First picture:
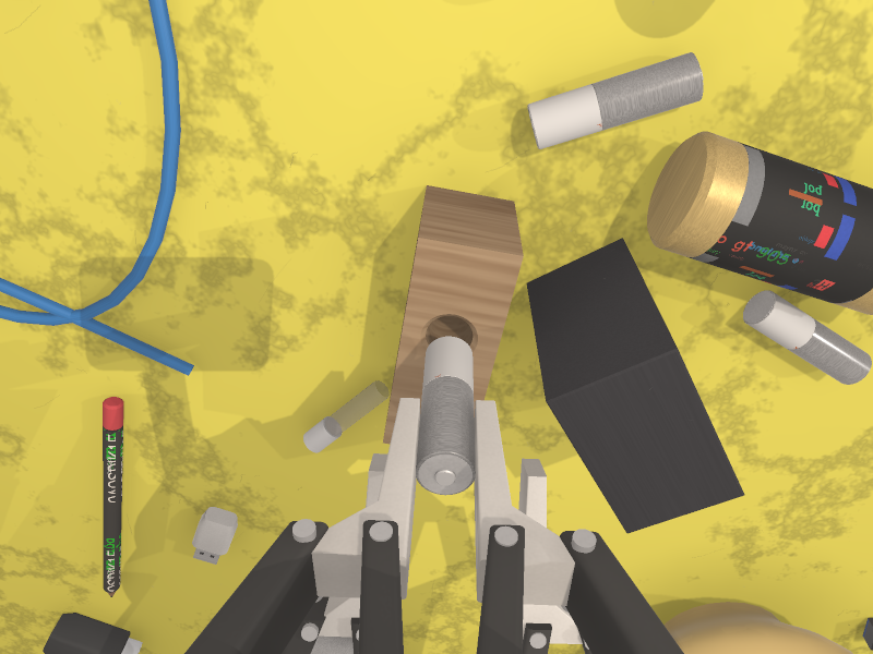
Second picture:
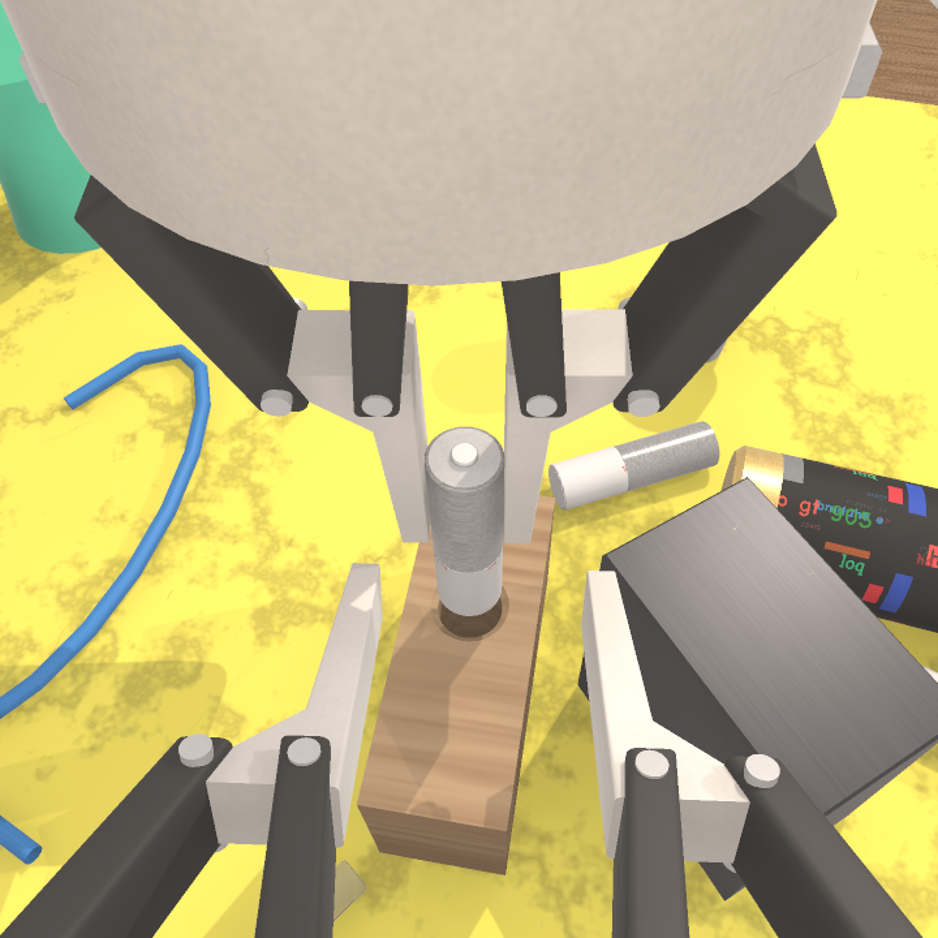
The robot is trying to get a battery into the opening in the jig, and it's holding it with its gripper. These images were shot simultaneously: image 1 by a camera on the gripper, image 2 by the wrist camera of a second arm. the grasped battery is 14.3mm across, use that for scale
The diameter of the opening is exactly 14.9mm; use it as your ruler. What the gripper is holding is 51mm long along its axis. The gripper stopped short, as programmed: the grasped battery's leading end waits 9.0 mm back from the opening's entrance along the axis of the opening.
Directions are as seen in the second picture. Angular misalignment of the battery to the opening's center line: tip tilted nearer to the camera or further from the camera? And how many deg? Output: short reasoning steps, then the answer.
If it were straight, the battery would be seen about 27° from end-on
It's seen about 27° from end-on
Its back end leans 27 - 27 = 0°
Answer: 0°
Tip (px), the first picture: (449, 355)
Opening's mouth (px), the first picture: (449, 338)
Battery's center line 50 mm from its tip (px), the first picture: (445, 475)
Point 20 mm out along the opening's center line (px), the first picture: (447, 376)
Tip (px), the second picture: (469, 587)
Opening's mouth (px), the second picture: (469, 604)
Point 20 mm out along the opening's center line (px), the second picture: (467, 563)
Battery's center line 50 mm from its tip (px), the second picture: (464, 457)
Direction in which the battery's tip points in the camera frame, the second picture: [0.02, 0.57, 0.82]
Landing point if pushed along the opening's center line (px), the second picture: (470, 605)
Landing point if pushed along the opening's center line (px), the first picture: (449, 339)
